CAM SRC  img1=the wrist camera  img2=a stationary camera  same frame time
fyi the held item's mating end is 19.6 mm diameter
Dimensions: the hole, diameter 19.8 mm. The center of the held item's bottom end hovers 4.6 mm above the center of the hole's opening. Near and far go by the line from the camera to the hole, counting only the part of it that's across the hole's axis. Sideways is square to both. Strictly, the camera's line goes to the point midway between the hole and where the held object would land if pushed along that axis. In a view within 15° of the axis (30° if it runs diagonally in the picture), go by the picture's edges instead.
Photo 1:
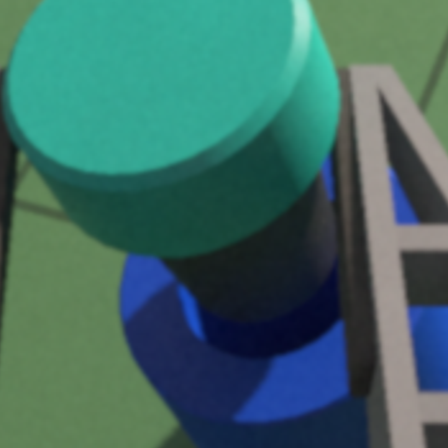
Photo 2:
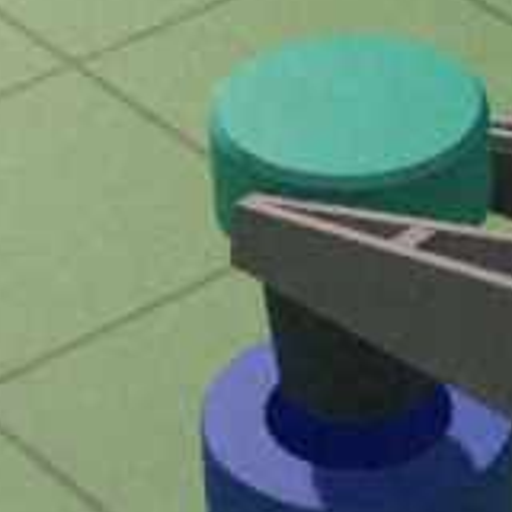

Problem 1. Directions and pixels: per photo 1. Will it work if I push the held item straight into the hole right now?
Yes. It's lined up and straight, so push it straight in.
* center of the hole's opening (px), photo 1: [269, 268]
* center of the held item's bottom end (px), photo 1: [257, 246]
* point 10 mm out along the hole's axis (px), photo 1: [241, 218]
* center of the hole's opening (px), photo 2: [358, 410]
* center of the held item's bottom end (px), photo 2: [358, 375]
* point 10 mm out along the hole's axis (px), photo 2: [356, 333]
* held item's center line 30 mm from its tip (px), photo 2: [350, 132]
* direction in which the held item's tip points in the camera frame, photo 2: [0.00, 0.81, 0.59]
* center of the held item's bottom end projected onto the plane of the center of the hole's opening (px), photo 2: [359, 410]
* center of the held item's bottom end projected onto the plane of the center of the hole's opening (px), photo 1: [270, 269]
